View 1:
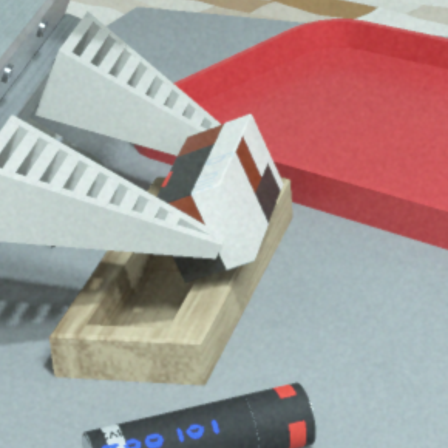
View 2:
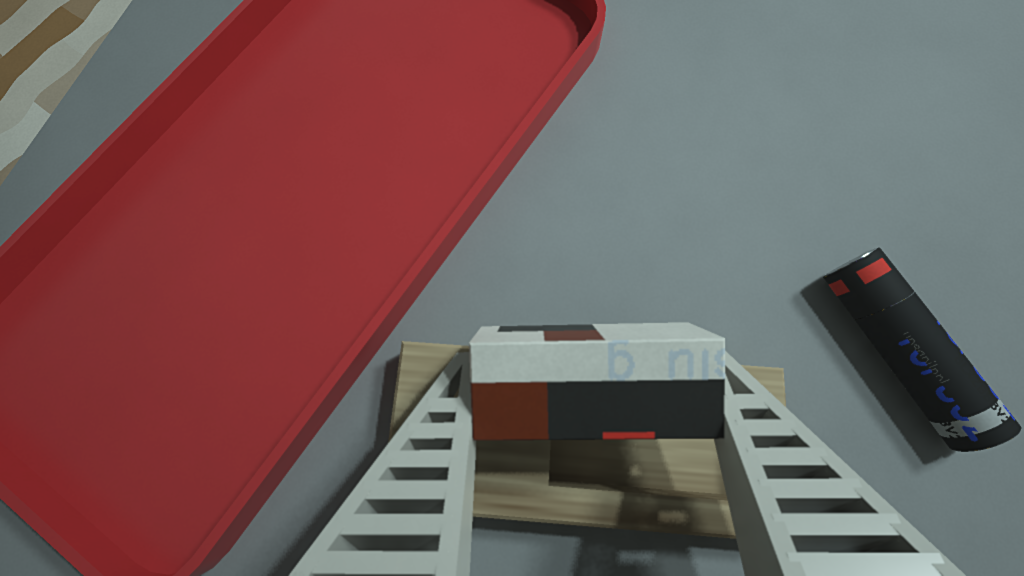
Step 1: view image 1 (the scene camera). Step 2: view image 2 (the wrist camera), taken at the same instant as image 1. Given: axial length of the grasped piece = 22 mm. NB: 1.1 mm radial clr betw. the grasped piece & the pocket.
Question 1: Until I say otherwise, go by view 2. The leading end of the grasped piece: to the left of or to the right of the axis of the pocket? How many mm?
left, 17 mm
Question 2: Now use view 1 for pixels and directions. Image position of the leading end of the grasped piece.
(236, 233)
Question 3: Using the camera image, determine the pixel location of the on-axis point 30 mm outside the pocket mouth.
(141, 172)
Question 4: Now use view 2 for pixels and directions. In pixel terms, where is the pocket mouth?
(657, 445)
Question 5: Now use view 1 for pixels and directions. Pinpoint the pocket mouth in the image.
(155, 280)
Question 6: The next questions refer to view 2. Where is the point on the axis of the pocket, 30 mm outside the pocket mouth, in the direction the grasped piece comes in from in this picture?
(706, 456)
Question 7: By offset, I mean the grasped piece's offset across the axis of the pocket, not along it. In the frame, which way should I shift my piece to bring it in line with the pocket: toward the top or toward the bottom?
bottom
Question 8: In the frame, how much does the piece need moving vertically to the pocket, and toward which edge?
18 mm, toward the bottom edge
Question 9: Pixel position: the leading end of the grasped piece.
(584, 364)
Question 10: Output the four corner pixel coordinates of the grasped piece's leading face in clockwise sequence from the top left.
(481, 326), (687, 322), (687, 403), (484, 405)
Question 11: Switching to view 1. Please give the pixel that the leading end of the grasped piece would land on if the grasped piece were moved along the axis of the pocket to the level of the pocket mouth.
(238, 249)
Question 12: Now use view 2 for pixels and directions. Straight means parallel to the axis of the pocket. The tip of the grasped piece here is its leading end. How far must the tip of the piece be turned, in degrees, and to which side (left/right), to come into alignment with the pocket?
1.6 degrees, left
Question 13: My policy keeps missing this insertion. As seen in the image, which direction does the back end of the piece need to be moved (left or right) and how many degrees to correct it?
Right, 1.6 degrees
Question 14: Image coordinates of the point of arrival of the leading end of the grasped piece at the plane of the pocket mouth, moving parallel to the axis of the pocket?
(581, 366)
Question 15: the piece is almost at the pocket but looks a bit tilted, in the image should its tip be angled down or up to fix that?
its tip should be angled down.
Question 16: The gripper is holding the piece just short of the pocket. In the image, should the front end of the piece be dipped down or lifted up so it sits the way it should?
down
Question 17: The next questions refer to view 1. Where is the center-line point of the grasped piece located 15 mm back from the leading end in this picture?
(212, 182)
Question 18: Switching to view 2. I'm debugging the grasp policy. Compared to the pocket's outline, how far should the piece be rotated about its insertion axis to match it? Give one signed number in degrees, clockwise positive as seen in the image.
5.1°
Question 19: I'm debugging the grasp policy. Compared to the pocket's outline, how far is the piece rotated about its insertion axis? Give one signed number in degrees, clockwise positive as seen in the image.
-5.1°
